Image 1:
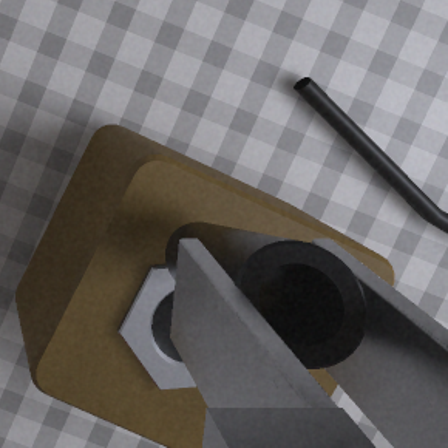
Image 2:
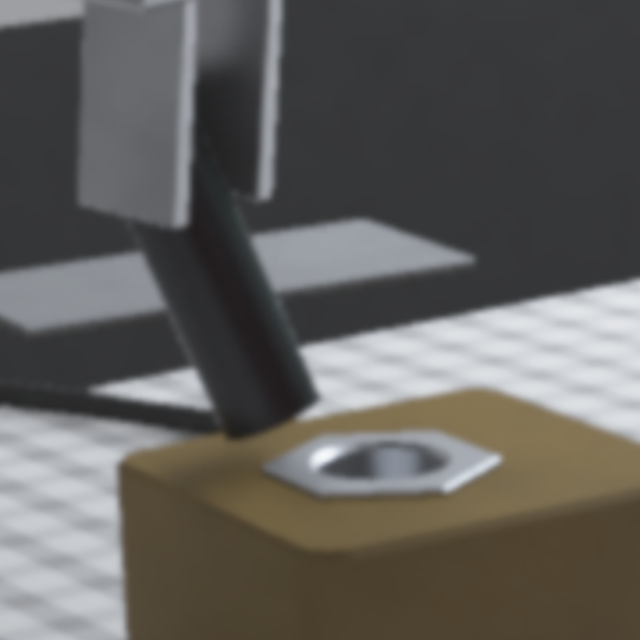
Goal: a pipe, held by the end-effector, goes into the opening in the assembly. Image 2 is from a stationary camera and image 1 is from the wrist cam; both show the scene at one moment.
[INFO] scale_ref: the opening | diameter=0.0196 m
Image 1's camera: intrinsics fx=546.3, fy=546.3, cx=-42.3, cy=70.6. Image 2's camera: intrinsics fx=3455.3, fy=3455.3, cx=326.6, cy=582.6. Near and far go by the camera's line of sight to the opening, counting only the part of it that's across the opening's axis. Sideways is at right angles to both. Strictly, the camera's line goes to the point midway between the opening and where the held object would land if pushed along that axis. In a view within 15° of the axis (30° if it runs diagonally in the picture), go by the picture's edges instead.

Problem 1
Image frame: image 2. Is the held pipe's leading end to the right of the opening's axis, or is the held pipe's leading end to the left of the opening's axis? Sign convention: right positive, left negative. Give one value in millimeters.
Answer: -16.1
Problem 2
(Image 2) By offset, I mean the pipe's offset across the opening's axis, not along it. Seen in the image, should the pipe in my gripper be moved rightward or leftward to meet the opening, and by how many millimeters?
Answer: Rightward, 16.1 mm
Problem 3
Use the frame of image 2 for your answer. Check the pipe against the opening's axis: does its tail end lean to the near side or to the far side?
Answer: far side
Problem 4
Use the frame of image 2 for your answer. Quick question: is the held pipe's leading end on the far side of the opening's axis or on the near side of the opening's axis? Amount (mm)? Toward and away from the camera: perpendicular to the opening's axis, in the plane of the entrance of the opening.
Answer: 10.4 mm to the far side
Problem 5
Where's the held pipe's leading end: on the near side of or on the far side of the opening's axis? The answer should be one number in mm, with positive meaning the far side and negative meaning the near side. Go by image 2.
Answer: 10.4
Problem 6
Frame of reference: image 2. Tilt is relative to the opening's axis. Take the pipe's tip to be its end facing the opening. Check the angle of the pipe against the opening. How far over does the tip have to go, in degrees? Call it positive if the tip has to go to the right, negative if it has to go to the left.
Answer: -21°
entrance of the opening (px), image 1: [193, 327]
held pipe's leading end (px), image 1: [202, 258]
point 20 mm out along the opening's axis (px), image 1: [236, 382]
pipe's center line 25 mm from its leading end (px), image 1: [235, 273]
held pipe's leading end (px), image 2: [273, 417]
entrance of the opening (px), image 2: [381, 460]
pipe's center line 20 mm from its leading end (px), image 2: [220, 299]
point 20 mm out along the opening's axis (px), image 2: [377, 331]
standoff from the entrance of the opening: 4.5 mm
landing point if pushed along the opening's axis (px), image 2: [274, 446]
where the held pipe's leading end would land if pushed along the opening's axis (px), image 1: [193, 249]
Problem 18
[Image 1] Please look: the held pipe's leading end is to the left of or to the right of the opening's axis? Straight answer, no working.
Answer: right
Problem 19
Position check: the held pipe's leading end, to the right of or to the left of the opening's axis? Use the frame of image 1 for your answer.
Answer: right
